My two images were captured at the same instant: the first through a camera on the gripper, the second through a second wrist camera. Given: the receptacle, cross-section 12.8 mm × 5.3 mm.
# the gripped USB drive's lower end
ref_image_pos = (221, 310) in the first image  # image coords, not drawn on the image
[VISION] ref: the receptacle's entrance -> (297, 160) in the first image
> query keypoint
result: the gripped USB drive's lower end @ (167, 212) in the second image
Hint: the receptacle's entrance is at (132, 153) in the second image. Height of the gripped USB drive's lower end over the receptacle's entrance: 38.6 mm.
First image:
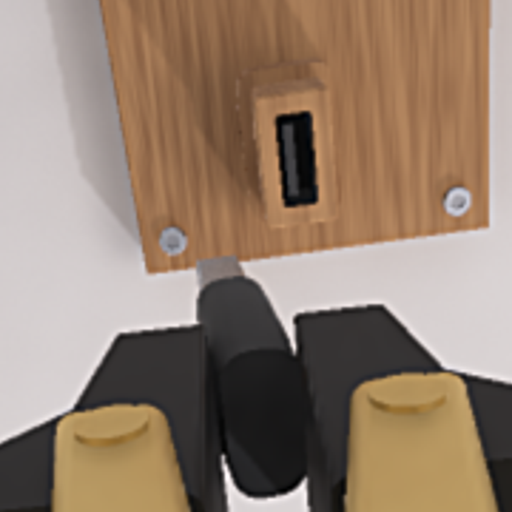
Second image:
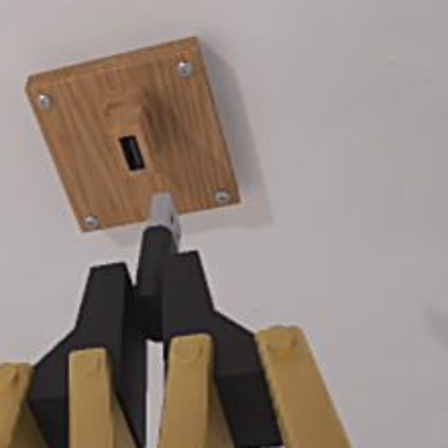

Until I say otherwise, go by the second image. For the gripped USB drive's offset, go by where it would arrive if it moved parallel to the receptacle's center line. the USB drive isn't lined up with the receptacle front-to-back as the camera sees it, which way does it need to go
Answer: back, away from the camera

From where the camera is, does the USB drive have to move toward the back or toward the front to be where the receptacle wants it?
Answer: back

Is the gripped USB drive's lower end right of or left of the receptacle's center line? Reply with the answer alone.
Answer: Right

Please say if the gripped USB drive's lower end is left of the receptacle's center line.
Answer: No

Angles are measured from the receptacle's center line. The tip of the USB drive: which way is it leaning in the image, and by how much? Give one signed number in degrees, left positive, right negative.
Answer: -6°

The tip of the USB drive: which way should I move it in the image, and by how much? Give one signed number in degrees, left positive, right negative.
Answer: 6°

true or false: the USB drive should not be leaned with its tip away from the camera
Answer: false

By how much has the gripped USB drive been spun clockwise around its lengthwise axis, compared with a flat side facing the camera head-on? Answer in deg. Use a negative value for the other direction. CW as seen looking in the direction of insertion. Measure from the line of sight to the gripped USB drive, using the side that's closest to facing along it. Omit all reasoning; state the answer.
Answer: -19
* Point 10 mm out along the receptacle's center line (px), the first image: (302, 174)
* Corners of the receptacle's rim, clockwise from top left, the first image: (274, 115), (311, 109), (319, 203), (283, 208)
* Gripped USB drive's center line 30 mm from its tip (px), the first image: (262, 417)
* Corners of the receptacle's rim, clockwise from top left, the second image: (117, 138), (134, 134), (146, 168), (129, 171)
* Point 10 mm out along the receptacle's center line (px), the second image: (131, 173)
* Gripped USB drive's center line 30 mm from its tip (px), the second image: (155, 312)
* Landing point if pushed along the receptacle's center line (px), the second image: (164, 124)
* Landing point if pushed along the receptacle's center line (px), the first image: (219, 226)
